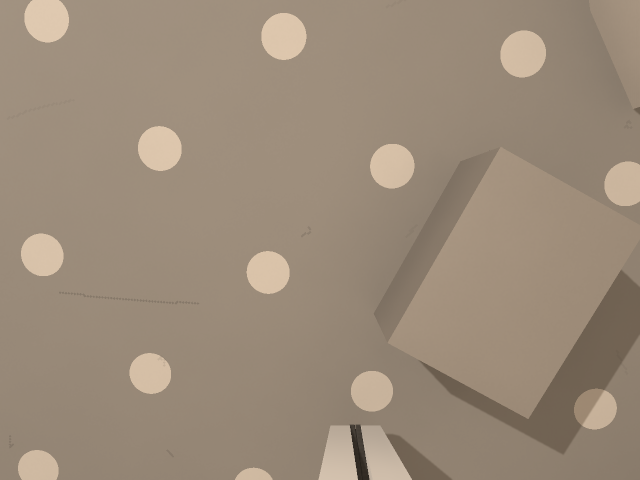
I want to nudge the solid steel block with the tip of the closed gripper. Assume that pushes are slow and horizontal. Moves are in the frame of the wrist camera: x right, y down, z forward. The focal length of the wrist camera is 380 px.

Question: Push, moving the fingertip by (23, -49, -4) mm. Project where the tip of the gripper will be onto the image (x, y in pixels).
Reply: (423, 294)

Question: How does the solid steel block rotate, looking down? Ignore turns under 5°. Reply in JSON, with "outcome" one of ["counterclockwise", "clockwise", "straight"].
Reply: {"outcome": "clockwise"}
